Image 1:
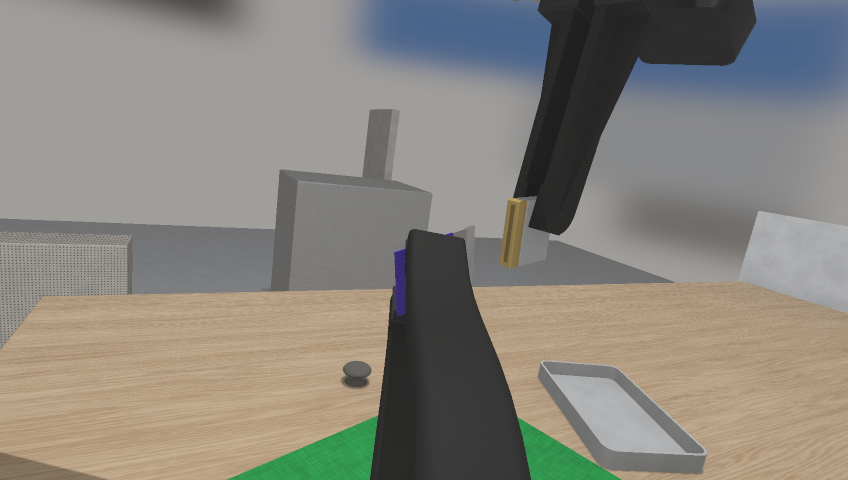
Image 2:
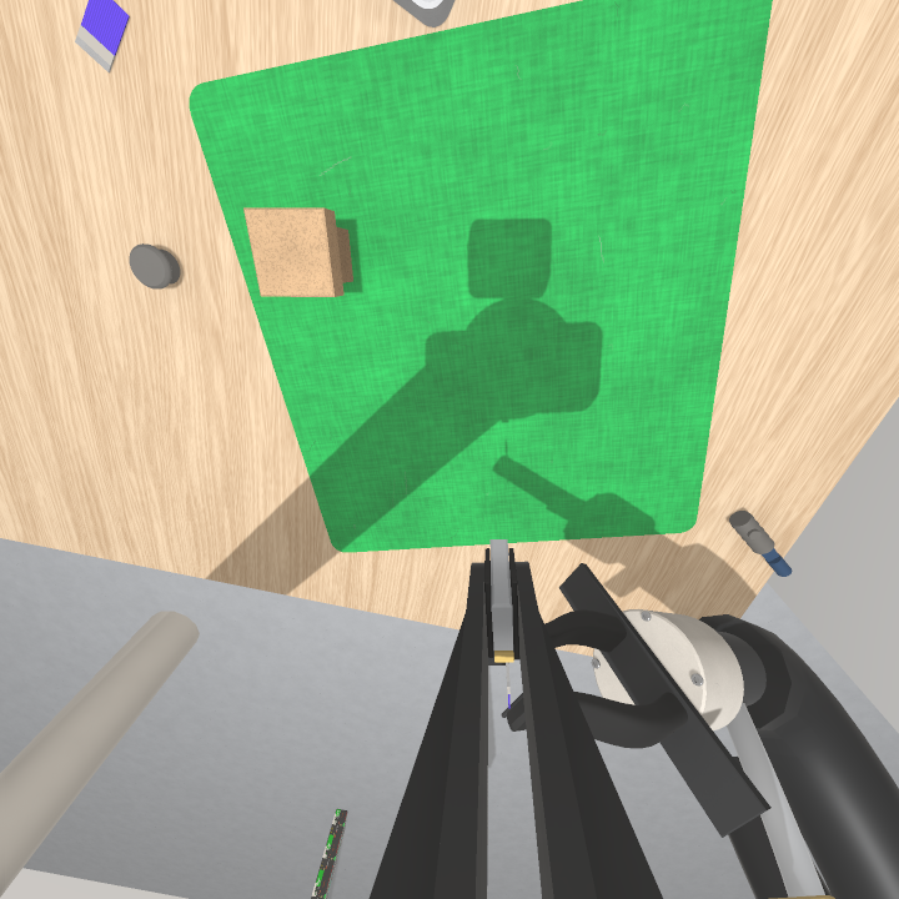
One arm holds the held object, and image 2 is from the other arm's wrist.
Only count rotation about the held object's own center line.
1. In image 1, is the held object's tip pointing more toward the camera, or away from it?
away
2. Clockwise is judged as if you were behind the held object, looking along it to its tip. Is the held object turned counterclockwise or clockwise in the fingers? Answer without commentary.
counterclockwise
